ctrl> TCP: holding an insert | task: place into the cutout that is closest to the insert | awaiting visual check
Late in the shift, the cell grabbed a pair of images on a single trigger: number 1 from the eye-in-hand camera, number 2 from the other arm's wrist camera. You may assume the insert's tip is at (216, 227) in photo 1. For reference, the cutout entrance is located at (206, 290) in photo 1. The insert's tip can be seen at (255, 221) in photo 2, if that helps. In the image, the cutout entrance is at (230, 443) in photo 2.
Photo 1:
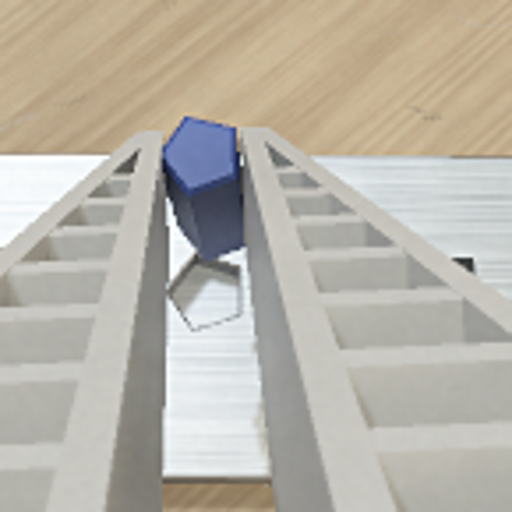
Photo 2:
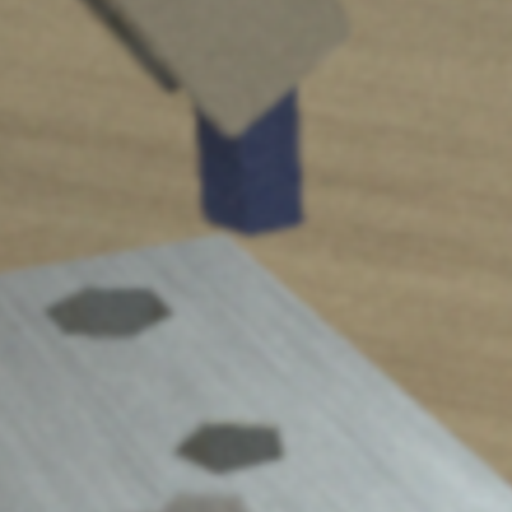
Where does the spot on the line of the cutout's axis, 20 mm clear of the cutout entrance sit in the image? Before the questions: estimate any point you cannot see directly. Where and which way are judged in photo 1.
(203, 256)
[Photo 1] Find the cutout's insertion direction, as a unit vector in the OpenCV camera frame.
[0.01, 0.40, 0.92]
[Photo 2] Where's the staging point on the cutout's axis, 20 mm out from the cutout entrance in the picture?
(222, 258)
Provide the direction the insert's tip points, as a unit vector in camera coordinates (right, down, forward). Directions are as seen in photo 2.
[-0.04, 0.88, 0.47]
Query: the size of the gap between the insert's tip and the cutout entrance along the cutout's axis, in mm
23.9 mm
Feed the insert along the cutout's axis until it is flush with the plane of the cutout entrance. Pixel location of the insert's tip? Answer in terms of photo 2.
(263, 444)
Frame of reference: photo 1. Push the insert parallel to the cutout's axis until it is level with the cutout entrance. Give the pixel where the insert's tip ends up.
(217, 271)
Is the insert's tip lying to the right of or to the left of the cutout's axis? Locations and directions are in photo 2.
Right
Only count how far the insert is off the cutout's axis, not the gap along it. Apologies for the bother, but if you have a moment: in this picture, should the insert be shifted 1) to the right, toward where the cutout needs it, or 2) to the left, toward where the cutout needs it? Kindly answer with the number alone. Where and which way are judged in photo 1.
2
